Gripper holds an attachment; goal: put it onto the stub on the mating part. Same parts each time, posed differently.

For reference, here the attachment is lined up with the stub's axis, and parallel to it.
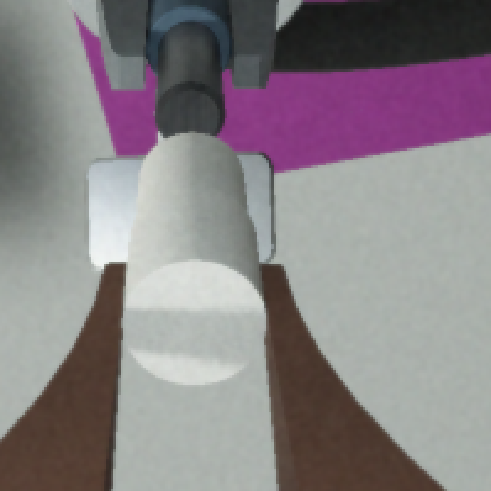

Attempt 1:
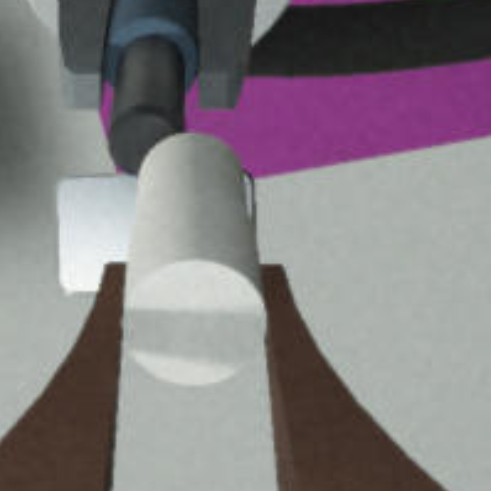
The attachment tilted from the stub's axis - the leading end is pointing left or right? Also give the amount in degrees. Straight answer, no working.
0.0 deg
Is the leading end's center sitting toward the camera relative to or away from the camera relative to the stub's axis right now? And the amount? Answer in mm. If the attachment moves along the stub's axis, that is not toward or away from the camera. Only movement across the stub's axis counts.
away, 5.5 mm
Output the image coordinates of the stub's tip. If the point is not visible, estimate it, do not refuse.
(146, 144)
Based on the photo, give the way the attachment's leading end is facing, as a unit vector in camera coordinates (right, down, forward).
[0.11, -0.50, 0.86]

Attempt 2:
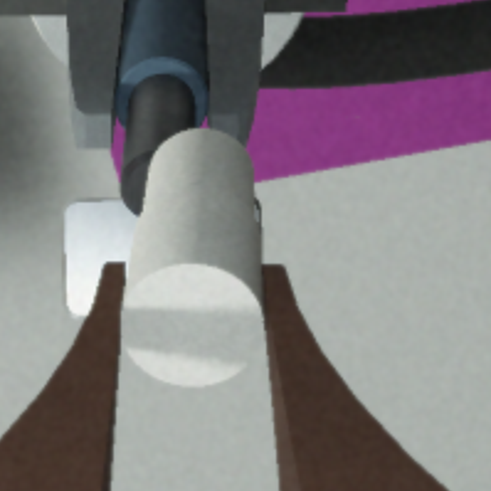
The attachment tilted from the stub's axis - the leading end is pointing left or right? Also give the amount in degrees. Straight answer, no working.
right, 2.4 deg
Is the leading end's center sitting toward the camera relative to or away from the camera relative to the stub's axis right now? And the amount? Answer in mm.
toward, 2.4 mm
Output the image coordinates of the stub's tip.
(158, 189)
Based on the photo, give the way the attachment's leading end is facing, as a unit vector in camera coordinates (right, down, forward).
[0.15, -0.52, 0.84]

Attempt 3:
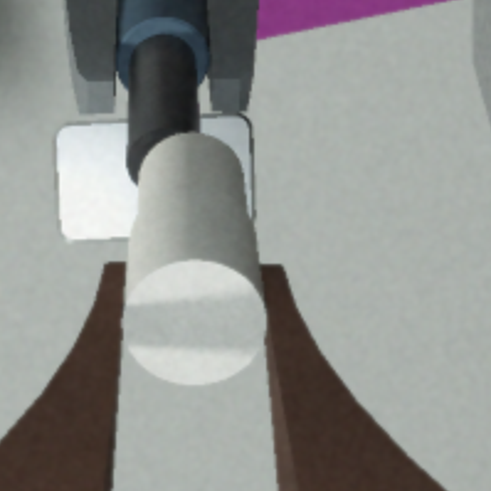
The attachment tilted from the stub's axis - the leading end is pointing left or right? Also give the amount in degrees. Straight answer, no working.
right, 1.0 deg
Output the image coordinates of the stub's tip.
(164, 166)
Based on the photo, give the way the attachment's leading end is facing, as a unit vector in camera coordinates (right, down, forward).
[0.11, -0.50, 0.86]

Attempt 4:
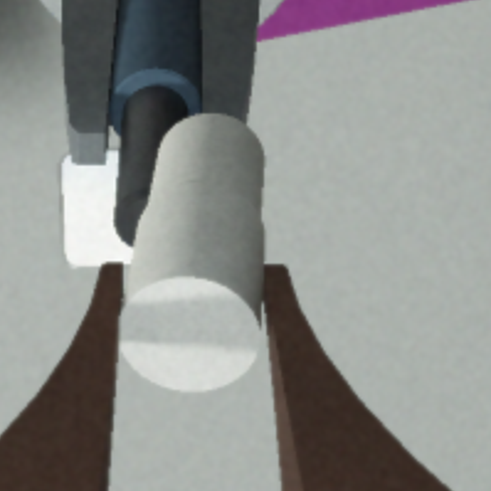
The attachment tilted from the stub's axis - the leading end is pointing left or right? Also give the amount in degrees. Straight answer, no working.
right, 4.6 deg
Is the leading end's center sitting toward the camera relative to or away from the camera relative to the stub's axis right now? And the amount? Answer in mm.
toward, 12.9 mm
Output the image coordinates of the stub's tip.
(150, 225)
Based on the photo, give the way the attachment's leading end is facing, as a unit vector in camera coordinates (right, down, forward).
[0.18, -0.60, 0.78]

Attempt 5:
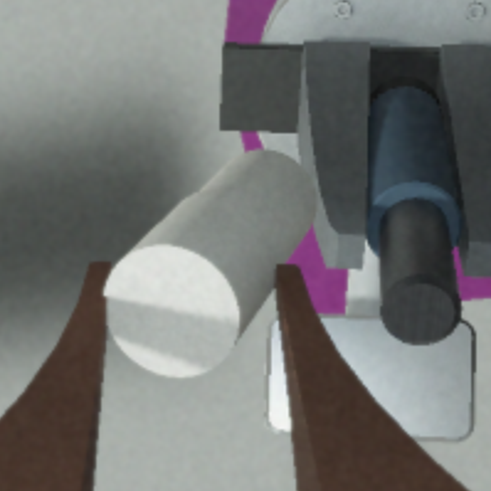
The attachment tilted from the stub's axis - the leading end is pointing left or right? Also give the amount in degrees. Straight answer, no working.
right, 11.0 deg
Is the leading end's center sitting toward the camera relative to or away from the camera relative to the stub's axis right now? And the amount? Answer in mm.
toward, 20.1 mm
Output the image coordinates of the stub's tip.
(421, 313)
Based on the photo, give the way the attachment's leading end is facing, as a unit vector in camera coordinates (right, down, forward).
[0.42, -0.40, 0.81]

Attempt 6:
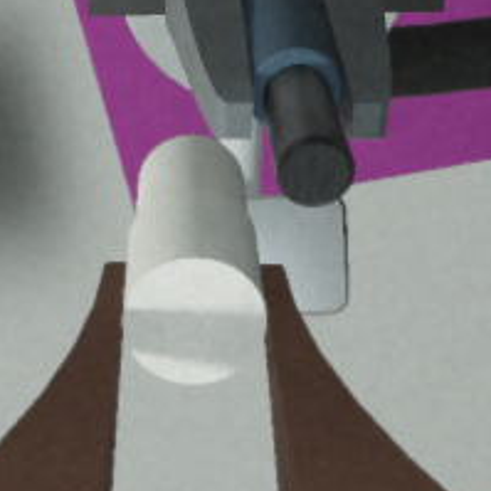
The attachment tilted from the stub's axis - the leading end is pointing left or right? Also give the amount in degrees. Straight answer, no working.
0.0 deg
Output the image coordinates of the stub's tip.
(316, 174)
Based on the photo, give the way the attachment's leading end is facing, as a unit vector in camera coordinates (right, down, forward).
[0.11, -0.49, 0.87]

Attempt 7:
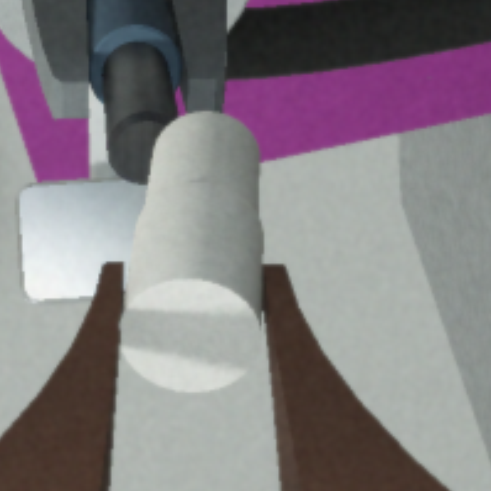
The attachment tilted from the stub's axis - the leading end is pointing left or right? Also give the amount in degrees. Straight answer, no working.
right, 9.0 deg
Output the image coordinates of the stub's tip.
(146, 151)
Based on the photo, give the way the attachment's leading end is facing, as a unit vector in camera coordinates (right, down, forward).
[0.16, -0.61, 0.78]
